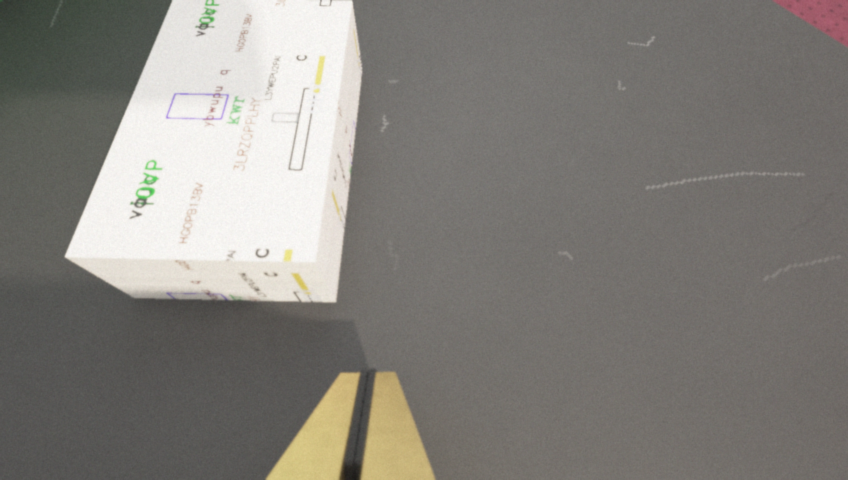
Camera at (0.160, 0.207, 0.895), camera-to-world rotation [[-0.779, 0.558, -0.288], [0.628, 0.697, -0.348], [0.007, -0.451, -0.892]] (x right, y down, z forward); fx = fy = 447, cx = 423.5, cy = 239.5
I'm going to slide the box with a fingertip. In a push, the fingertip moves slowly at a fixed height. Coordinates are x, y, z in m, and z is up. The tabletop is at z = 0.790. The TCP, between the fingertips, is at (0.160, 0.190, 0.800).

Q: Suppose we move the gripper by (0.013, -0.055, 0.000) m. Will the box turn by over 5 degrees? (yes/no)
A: yes
